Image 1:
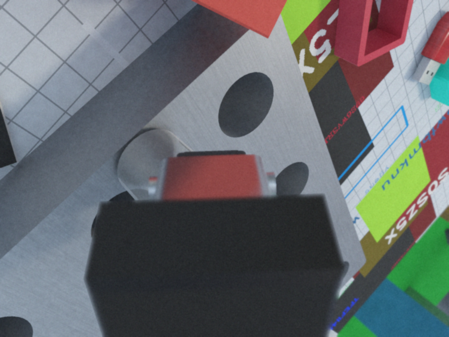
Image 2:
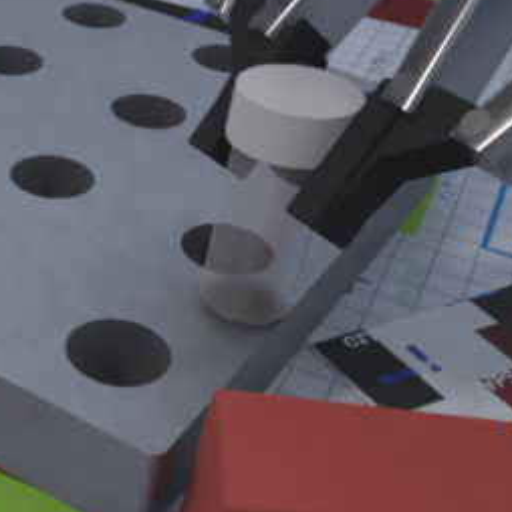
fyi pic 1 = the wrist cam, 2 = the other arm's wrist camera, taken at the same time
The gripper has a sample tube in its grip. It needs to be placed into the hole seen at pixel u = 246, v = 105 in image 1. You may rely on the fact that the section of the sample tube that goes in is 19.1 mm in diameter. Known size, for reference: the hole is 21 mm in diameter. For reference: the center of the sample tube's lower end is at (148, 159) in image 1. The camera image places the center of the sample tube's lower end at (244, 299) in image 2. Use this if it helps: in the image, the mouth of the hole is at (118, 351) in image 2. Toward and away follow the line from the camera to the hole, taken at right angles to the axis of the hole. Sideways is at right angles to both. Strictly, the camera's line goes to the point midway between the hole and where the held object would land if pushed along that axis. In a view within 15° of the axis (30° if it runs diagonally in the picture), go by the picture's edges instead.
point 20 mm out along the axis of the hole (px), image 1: (294, 137)
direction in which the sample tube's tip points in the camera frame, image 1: [-0.61, -0.52, 0.60]
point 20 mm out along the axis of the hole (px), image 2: (133, 266)
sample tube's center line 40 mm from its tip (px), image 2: (292, 120)
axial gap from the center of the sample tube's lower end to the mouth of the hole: 0 mm
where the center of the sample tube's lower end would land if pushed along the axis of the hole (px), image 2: (244, 301)
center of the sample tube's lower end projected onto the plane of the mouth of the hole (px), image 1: (147, 158)
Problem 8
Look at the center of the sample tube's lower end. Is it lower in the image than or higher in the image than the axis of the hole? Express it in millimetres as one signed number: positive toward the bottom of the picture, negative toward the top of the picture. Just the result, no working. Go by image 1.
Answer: 29
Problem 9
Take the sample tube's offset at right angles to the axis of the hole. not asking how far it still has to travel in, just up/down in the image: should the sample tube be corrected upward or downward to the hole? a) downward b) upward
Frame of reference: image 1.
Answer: b
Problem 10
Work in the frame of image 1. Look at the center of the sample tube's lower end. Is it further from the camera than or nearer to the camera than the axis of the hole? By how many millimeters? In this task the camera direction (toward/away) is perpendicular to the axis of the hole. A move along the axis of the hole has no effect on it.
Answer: nearer, 18 mm
